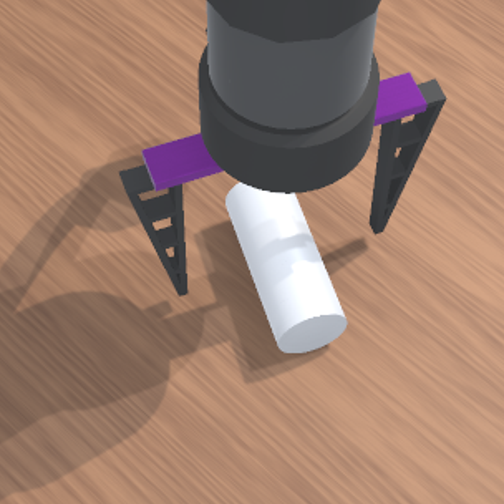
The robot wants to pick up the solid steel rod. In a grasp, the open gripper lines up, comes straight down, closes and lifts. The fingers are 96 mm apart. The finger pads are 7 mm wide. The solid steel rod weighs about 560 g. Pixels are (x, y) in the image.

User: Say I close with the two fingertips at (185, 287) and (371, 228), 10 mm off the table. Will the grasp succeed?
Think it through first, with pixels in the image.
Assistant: Way in: clear.
The fingers overlap it by 23 mm from their tips.
Width at the pads: 33 mm
Once gripped, the pads press on it head-on.
Weight: about 560 g
Center of mass: (284, 261), 6 mm horizontally from the middle of where it's gripped
The pads can hold that.
Answer: Yes.
